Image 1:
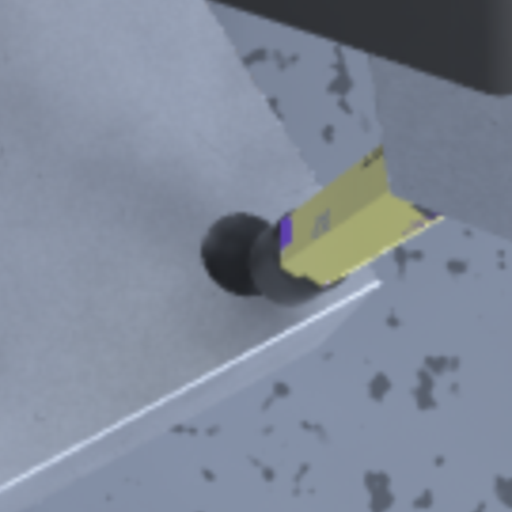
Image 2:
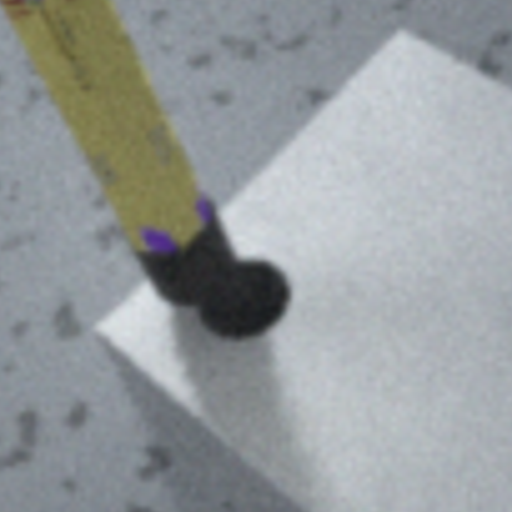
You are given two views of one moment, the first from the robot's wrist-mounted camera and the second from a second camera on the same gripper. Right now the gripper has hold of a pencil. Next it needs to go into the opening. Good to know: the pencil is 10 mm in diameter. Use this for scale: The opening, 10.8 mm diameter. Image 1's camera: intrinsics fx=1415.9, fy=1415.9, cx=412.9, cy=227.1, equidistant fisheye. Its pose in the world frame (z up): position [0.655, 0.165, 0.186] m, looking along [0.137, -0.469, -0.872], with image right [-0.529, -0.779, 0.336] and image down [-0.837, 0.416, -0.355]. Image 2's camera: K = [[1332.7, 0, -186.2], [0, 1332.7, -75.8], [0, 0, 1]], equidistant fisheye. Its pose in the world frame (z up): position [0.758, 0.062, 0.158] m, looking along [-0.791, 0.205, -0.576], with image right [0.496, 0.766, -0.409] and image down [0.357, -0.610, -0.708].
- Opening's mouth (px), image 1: (245, 254)
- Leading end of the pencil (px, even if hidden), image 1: (286, 267)
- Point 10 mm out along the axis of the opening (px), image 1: (264, 225)
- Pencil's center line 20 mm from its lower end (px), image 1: (347, 225)
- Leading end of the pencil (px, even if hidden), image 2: (197, 275)
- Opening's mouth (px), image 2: (243, 298)
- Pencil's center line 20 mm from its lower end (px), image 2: (139, 161)
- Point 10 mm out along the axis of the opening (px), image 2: (227, 250)
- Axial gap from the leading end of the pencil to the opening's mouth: 3.6 mm
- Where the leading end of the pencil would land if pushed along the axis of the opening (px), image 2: (203, 291)
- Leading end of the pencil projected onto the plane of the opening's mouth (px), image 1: (278, 276)
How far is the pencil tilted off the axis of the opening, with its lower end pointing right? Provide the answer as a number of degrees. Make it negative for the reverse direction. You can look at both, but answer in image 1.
-4
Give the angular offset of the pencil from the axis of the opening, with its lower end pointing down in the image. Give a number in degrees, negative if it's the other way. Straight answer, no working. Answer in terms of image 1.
-6
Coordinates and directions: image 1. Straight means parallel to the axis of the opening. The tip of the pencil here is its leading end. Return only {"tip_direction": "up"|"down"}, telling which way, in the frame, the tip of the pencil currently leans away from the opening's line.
{"tip_direction": "up"}
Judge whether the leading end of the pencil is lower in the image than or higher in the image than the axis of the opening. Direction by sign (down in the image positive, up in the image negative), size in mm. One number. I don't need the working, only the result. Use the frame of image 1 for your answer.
2.3
